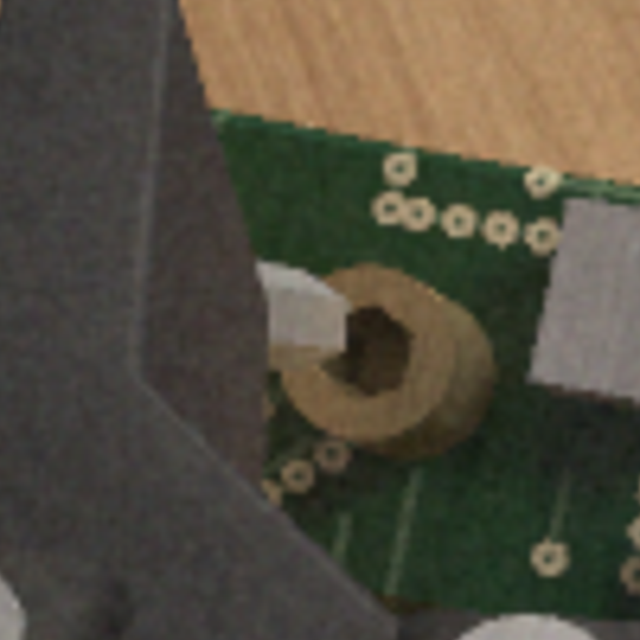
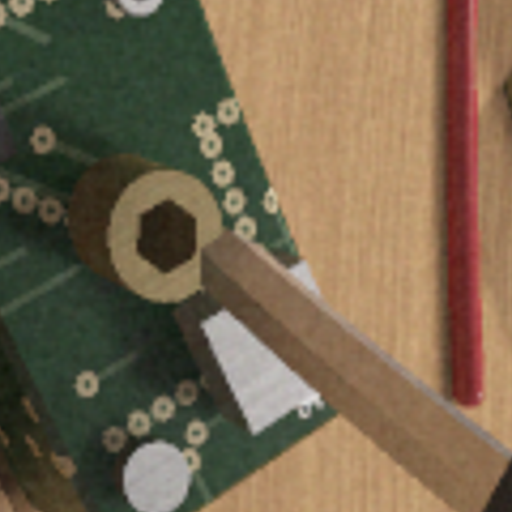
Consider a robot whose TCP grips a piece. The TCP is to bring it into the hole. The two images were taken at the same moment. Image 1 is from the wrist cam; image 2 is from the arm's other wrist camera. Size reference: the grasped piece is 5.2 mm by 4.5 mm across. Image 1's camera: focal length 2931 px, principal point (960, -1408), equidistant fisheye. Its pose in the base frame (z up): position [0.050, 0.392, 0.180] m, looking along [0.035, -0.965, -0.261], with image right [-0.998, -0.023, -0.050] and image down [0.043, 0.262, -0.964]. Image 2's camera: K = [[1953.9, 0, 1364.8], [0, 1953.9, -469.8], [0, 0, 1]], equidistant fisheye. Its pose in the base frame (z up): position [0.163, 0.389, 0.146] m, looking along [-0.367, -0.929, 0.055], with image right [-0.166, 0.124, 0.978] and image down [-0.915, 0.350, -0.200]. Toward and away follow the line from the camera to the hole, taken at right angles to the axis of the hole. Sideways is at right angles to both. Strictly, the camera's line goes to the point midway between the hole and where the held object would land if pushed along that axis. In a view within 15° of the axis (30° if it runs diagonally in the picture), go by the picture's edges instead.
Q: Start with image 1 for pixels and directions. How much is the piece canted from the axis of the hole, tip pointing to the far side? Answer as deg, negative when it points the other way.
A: 11.1
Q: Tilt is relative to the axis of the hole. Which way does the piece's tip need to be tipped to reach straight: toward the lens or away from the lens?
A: Toward the lens, by 11.1°.
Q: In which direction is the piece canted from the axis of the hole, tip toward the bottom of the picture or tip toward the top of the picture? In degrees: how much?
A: 4.5° up
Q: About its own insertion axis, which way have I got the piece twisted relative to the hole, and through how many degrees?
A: Counterclockwise, through 8.4 degrees.
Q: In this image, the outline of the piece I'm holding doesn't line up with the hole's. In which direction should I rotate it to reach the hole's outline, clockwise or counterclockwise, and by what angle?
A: Clockwise, 8.4°.
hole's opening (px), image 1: (365, 352)
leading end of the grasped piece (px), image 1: (303, 321)
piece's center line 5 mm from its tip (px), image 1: (280, 318)
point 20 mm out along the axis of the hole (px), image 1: (224, 275)
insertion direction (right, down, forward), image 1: [0.15, 0.69, 0.71]
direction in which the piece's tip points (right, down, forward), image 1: [0.01, 0.58, 0.82]
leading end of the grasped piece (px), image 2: (226, 262)
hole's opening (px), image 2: (167, 236)
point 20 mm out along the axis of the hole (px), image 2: (307, 293)
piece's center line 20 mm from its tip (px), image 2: (370, 388)
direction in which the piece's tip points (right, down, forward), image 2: [-0.84, -0.11, 0.53]
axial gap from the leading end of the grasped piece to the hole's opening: 9.3 mm
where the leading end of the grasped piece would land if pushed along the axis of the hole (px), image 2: (165, 237)
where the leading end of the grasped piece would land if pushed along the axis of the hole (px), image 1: (365, 354)
